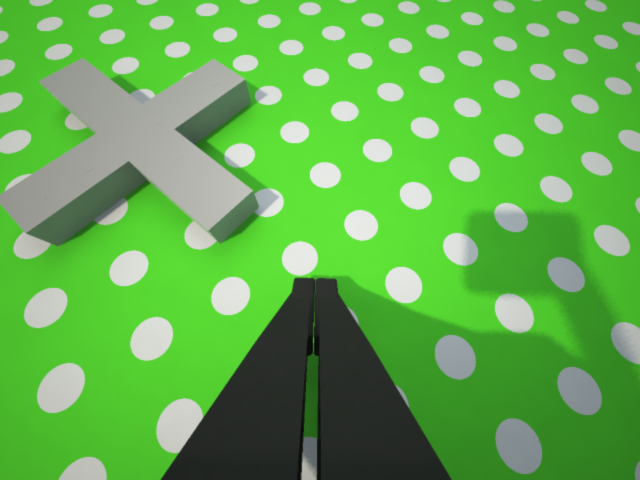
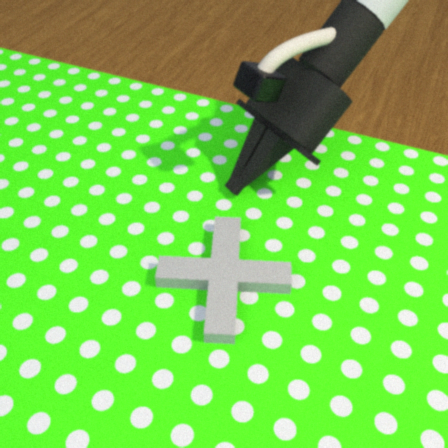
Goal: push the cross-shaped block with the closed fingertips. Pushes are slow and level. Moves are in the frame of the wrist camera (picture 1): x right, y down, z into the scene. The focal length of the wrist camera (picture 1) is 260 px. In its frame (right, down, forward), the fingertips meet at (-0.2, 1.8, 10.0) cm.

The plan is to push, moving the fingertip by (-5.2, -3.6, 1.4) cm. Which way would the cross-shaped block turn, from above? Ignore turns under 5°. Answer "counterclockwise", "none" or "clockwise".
none

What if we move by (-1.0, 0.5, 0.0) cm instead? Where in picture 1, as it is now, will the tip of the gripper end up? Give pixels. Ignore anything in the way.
(289, 299)
